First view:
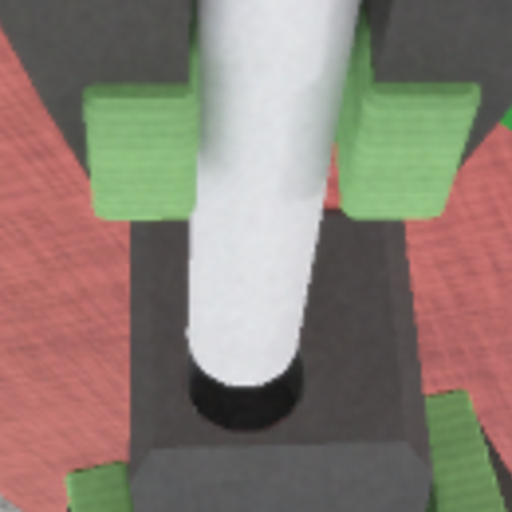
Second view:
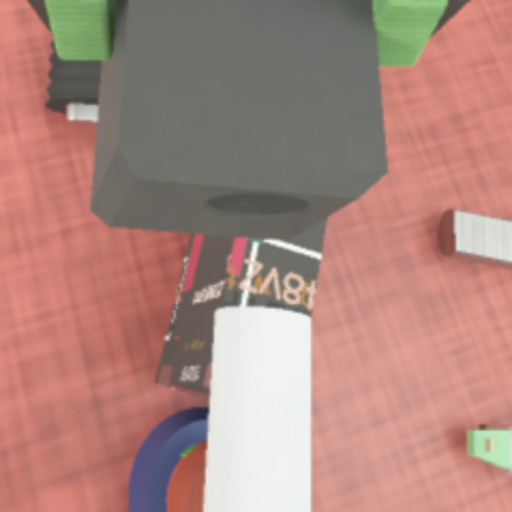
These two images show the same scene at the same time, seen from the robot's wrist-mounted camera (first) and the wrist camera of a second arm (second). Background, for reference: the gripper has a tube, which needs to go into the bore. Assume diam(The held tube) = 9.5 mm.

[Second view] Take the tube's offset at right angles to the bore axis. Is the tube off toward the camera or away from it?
toward
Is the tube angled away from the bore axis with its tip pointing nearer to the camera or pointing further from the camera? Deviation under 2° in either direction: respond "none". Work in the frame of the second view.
Further
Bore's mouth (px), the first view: (243,373)
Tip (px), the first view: (242,334)
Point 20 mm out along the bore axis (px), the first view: (239,270)
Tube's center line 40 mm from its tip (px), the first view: (269,77)
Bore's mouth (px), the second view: (258,207)
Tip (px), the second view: (262,316)
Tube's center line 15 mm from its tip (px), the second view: (257,490)
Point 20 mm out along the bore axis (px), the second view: (260,413)
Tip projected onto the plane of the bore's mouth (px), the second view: (261,204)
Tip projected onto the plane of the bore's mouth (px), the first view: (245,388)
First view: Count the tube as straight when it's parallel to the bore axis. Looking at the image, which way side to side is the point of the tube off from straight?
Left
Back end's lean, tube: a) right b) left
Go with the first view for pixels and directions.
a
